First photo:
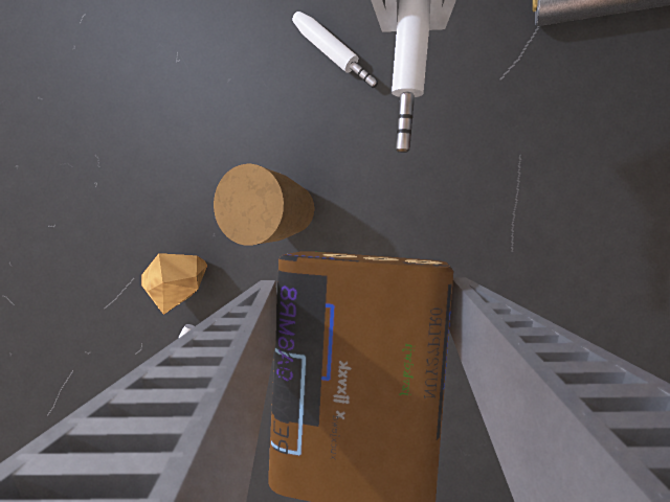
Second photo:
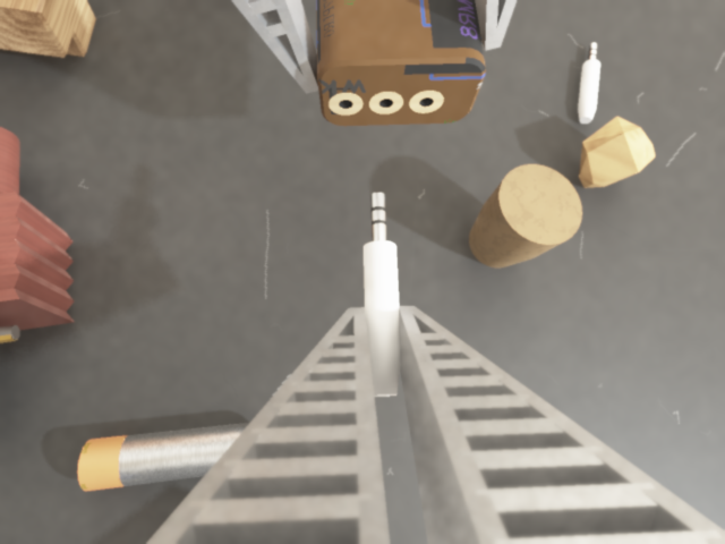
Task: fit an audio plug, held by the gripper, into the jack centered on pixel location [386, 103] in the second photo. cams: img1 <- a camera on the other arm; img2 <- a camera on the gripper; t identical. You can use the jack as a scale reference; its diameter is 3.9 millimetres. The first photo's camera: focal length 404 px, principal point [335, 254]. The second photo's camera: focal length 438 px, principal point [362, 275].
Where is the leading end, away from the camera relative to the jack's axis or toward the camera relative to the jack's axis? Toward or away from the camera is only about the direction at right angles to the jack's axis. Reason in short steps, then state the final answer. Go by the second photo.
The second photo: leading end at [377, 193], jack at [386, 103]
The first photo: leading end at [402, 151], jack at [380, 258]
Let g be the gap along the axis, d the offset away from the second photo's camera, and s the offset to the right in the second photo
s ≈ -3.6 mm
In the second photo it looks 20.5 mm out along the axis: 0.79 g + 0.61 d + 0.01 s = 20.5
In the first photo it looks 26.7 mm out along the axis: 1.0 g + 0.08 d = 26.7
Solving: g = 26.8 mm, d = -1.0 mm
Answer: toward
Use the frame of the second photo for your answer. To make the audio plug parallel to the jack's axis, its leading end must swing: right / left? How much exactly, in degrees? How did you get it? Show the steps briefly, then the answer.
Leading end at [377, 193]
30 mm back along its center line: [382, 313]
If it were straight, that would be at [384, 314]
The difference has a component of 2.2 px left
At about 4.44 px/mm, that's 2.2 / 4.44 = 0.5 mm
Its tail end leans asin(0.5 / 30) = 1° that way, so its leading end points right
Answer: left, 1°
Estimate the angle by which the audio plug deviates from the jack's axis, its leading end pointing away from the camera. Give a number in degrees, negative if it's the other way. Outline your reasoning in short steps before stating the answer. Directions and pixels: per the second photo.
Leading end at [377, 193]
30 mm back along its center line: [382, 313]
If it were straight, that would be at [384, 314]
The difference has a component of 0.8 px toward the camera
At about 0.86 px/mm, that's 0.8 / 0.86 = 0.9 mm
Its tail end leans asin(0.9 / 30) = 2° that way, so its leading end points away from the camera
Answer: 2
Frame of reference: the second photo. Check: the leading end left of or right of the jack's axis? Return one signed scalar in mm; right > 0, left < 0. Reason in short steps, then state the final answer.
Leading end at [377, 193], jack at [386, 103]
Gap along the axis ≈ 26.9 mm
Pushed straight in, it lands at [372, 100]
Its miss has a component of 13.7 px left
Scale that way ≈ 3.8 px/mm
Offset = 13.7 / 3.8 = 3.6 mm
Answer: -3.6
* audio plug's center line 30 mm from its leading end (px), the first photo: [413, 24]
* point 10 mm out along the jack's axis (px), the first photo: [383, 219]
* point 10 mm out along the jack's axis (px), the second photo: [388, 136]
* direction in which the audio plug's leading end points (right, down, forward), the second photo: [-0.02, -0.95, 0.31]
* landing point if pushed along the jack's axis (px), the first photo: [395, 260]
